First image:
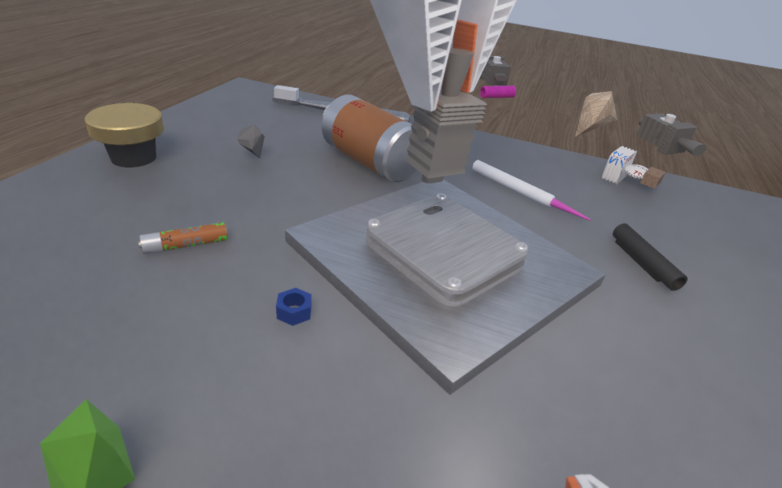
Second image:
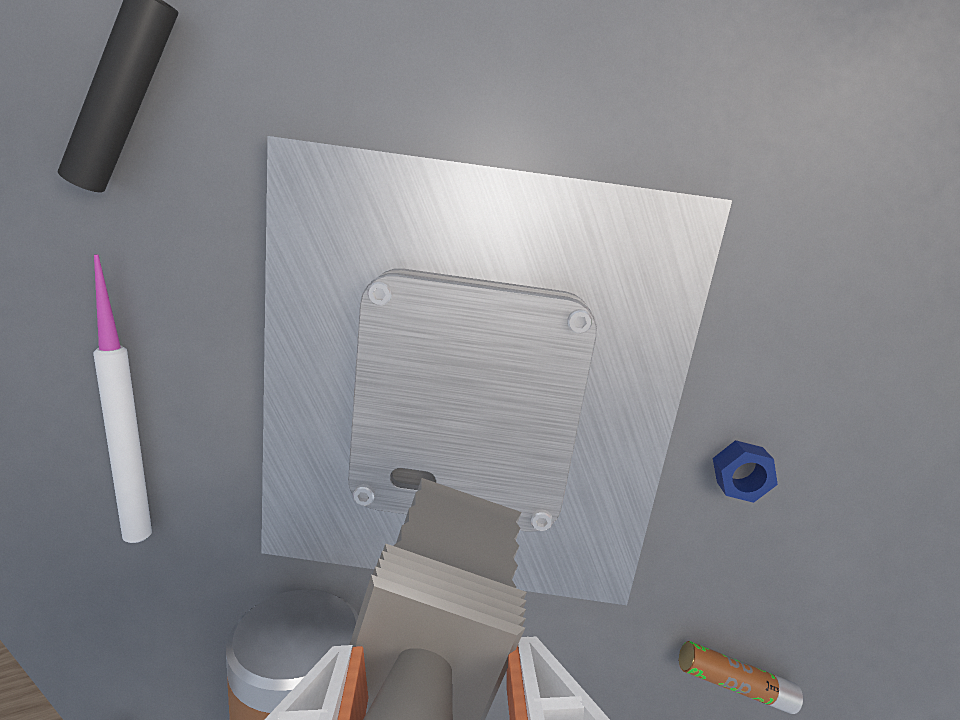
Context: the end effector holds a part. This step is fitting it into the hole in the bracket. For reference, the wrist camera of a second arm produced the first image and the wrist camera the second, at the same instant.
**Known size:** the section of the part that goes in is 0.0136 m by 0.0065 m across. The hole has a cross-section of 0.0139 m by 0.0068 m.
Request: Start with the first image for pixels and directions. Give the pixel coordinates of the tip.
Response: (432, 180)
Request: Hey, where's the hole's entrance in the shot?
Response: (433, 209)
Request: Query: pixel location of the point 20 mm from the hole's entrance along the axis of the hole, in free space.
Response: (437, 180)
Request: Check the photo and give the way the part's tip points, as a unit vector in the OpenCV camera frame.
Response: [-0.14, 0.82, 0.55]
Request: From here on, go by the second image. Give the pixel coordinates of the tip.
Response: (462, 514)
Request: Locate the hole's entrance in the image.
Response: (413, 480)
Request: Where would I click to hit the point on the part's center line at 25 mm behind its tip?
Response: (445, 581)
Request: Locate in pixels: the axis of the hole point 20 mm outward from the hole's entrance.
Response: (401, 517)
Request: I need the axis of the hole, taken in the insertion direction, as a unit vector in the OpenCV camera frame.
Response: [0.05, -0.31, 0.95]
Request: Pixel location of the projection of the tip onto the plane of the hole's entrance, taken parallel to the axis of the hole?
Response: (469, 458)
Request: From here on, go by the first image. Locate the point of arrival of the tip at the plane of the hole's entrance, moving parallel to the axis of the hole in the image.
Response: (424, 225)
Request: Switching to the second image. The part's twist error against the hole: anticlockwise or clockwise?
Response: The twist error is clockwise.
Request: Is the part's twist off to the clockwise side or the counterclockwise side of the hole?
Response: clockwise
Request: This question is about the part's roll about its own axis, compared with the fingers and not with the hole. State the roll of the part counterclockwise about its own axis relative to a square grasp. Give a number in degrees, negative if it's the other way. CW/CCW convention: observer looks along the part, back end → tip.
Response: -19
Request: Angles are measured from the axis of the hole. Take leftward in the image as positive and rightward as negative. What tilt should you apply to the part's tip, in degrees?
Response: 3°
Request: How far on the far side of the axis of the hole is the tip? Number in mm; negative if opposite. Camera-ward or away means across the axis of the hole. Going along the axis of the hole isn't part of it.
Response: -11
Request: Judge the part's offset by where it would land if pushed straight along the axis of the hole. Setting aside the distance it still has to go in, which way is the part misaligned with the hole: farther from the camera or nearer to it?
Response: Nearer
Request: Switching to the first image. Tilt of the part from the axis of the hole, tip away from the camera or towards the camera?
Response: towards
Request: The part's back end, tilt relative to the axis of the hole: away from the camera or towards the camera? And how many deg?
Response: 3 degrees away
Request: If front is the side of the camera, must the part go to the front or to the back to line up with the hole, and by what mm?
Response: To the back, 19 mm.
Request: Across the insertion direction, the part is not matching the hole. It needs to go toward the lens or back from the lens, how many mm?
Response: Back from the lens, 19 mm.
